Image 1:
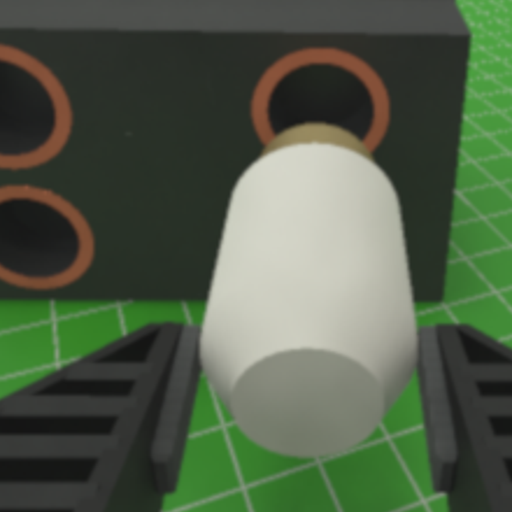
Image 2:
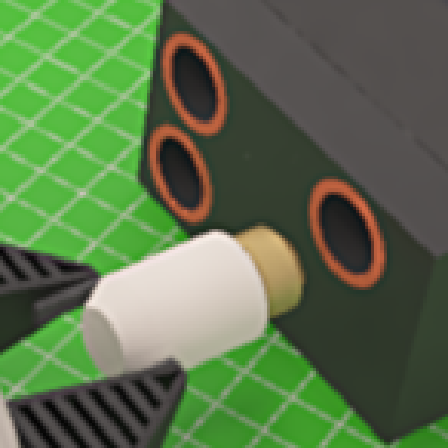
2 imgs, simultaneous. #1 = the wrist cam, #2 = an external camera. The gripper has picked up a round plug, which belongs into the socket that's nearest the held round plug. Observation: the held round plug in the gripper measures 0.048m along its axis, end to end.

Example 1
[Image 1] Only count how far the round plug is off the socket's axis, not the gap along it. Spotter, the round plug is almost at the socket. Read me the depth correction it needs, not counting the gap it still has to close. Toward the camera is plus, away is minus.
+1.7 mm
